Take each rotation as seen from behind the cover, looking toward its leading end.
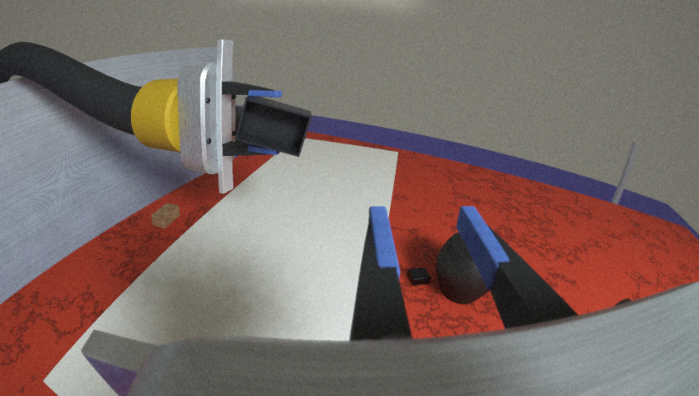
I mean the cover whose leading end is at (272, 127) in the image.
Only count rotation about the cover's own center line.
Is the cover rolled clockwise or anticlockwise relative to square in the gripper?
anticlockwise
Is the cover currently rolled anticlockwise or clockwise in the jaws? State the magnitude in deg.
14.5° anticlockwise
